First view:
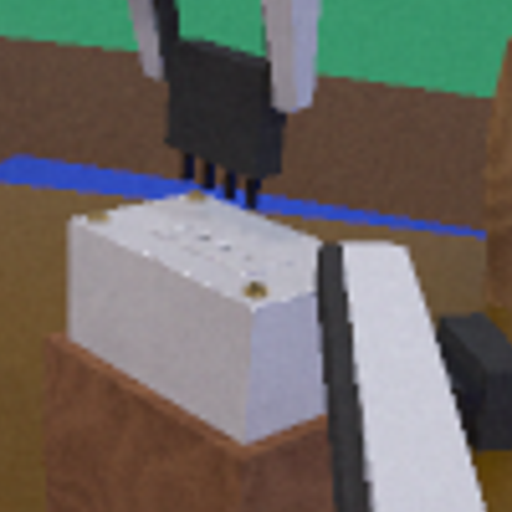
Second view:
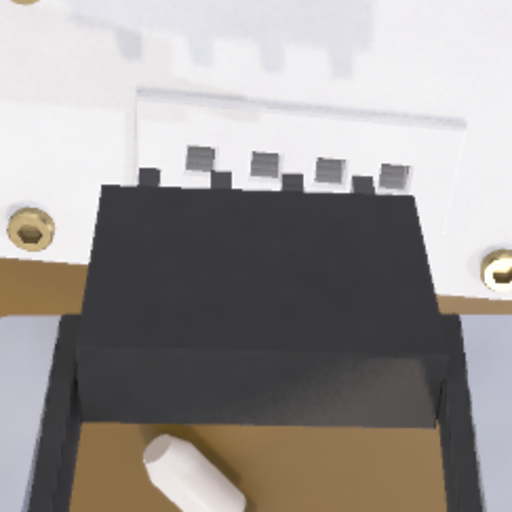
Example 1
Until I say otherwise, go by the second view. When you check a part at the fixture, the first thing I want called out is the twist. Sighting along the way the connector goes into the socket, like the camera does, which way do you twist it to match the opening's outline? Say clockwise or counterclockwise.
clockwise

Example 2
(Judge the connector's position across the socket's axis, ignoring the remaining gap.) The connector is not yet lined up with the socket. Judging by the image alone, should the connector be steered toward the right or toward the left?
Toward the right

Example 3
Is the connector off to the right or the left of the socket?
It's off to the left.

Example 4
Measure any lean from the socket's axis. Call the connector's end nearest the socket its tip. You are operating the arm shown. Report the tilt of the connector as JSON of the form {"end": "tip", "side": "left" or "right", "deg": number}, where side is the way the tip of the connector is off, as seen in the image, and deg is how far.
{"end": "tip", "side": "left", "deg": 2}

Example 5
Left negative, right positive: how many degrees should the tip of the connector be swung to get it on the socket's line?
2°

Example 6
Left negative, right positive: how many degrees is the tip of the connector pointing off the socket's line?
-2°

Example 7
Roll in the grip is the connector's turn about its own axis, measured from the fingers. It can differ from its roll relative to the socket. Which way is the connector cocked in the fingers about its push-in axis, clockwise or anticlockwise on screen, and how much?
clockwise, 4°

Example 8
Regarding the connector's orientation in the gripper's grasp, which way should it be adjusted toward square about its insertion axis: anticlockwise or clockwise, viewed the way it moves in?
Anticlockwise

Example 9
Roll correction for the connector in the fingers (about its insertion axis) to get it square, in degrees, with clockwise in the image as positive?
-4°

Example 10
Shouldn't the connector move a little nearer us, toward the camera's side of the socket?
No
